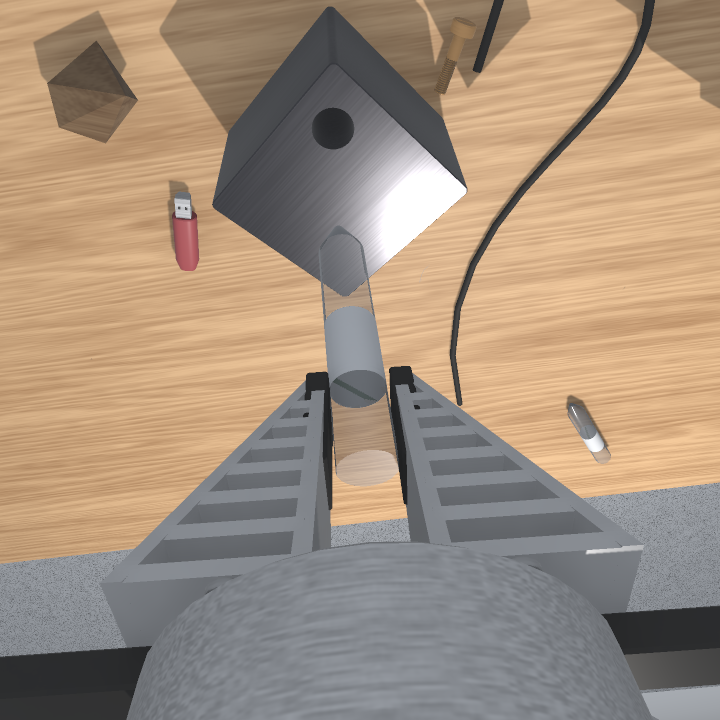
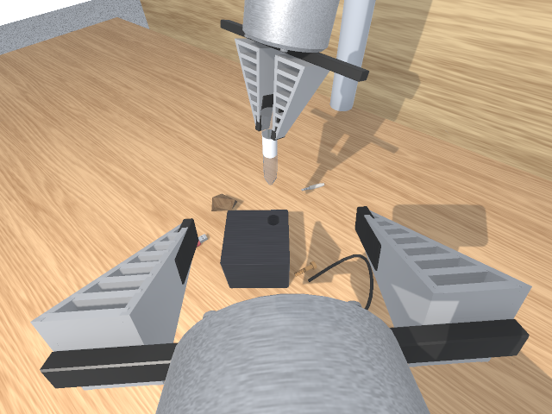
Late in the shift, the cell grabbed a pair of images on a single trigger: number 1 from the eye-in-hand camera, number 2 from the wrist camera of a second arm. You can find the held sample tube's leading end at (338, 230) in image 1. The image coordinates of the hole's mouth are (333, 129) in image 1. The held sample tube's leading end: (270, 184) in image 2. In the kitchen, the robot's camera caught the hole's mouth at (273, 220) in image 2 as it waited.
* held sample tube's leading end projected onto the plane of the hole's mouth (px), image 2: (272, 220)
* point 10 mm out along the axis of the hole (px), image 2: (273, 215)
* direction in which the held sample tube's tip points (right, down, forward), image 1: [-0.09, -0.72, 0.69]
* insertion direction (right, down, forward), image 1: [-0.05, -0.72, 0.69]
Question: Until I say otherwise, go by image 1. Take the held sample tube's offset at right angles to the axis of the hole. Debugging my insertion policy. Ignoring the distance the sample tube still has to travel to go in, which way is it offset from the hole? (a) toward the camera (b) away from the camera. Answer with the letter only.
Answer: b
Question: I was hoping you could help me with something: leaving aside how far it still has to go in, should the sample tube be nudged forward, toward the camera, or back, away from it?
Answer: forward
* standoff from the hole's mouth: 67 mm
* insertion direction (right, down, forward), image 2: [0.02, 0.62, 0.79]
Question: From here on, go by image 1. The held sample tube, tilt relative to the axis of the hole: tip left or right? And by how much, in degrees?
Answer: left, 2.4°
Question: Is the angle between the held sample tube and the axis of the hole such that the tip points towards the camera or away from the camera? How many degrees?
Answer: towards, 0.3°
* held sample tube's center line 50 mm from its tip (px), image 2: (269, 148)
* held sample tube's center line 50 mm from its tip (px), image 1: (352, 341)
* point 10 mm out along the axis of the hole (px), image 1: (333, 140)
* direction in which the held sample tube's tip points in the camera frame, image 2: [0.00, 0.59, 0.81]
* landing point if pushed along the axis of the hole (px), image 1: (333, 133)
